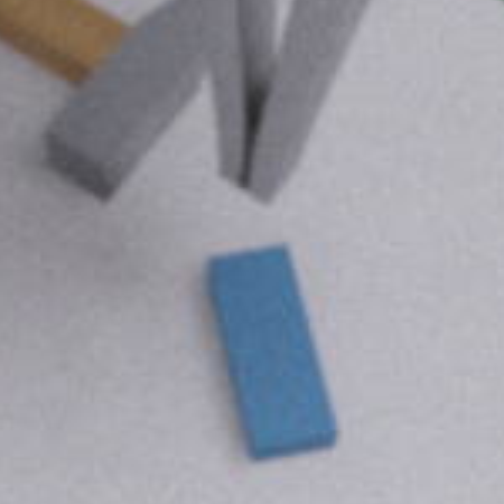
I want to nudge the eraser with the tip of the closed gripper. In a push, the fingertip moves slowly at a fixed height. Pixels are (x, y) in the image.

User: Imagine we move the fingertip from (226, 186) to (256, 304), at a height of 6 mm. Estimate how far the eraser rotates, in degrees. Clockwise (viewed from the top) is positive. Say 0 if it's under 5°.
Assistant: 0
